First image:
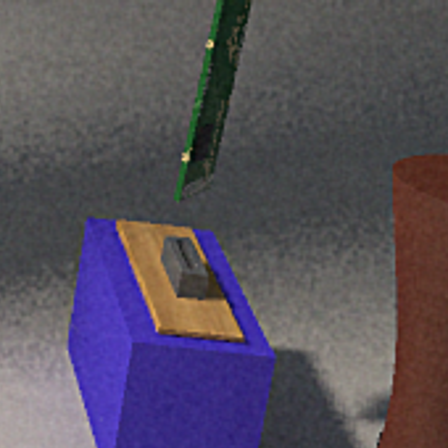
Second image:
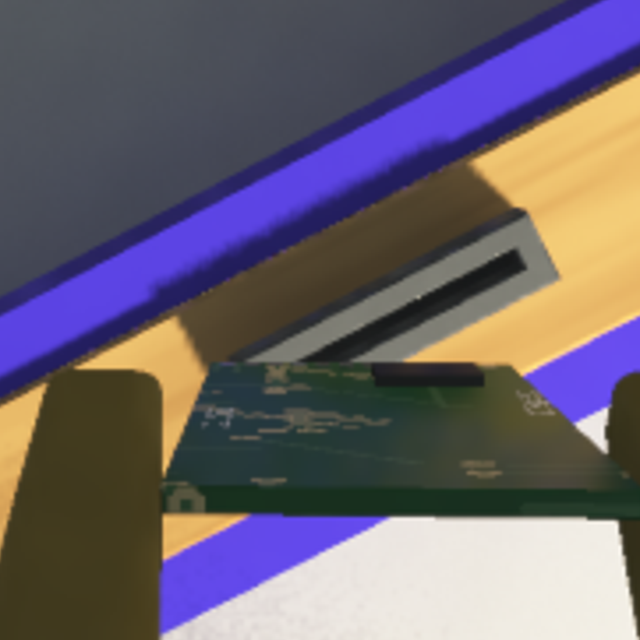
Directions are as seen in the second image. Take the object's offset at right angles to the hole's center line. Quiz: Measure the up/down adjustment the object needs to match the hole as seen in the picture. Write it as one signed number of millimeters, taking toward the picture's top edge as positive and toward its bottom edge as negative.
+2.7 mm
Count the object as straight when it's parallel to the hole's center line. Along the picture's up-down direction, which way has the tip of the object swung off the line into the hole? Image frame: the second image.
Downward
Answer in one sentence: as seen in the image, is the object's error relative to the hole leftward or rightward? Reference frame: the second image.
Its error is leftward.
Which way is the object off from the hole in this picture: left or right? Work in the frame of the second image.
left
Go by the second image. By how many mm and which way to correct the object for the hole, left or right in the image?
4.7 mm right
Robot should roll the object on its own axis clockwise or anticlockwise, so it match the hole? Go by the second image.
anticlockwise
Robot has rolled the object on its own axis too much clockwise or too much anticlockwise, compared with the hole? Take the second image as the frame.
clockwise
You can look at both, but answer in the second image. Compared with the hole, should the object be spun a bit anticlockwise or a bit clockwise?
anticlockwise
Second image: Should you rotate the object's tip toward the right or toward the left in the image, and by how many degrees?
Toward the left, 4°
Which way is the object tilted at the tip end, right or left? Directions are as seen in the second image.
Right
